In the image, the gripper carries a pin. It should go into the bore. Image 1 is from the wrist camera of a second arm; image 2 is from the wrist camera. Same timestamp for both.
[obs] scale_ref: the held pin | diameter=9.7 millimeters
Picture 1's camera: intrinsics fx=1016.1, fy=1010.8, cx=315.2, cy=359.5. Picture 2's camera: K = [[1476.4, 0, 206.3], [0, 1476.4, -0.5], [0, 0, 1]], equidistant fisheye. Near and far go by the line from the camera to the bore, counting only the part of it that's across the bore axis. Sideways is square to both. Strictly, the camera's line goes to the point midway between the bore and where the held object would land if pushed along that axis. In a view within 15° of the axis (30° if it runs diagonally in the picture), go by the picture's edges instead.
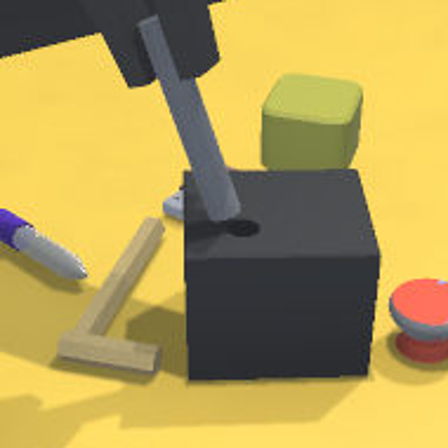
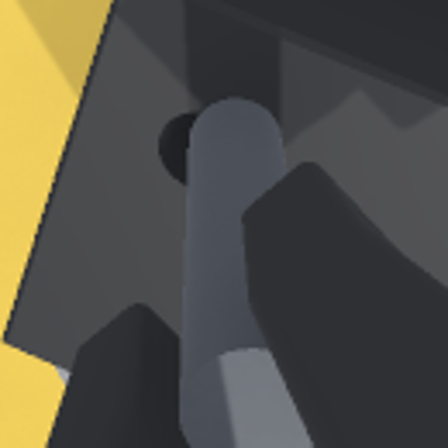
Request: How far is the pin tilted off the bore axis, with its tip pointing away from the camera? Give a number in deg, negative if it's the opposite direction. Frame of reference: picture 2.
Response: +18.5

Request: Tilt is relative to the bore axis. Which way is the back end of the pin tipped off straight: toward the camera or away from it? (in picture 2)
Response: The back end is tipped toward the camera.

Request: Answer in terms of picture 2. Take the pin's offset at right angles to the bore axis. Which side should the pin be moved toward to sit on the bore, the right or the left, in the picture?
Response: left

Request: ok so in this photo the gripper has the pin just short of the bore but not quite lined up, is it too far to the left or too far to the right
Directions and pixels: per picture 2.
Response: too far to the right

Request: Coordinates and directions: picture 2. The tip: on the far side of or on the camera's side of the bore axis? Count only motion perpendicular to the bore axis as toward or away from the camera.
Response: camera's side

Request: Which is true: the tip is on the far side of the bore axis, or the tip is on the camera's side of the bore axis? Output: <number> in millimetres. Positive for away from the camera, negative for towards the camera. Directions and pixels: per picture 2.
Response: -5

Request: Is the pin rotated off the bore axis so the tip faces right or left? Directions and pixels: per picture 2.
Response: left

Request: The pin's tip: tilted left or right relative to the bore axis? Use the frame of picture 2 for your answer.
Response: left
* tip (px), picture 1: (225, 213)
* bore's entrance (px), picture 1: (243, 228)
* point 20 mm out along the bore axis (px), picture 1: (243, 168)
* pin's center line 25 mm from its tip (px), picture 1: (197, 135)
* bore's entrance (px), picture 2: (202, 152)
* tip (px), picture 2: (235, 143)
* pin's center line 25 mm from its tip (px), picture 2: (240, 230)
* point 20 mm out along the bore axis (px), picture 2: (151, 259)
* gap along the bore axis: 3 mm
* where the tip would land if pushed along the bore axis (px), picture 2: (242, 126)
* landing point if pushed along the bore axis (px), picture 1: (225, 223)

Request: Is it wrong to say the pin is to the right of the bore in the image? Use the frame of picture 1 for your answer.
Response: Yes

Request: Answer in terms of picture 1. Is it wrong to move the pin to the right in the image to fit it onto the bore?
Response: No
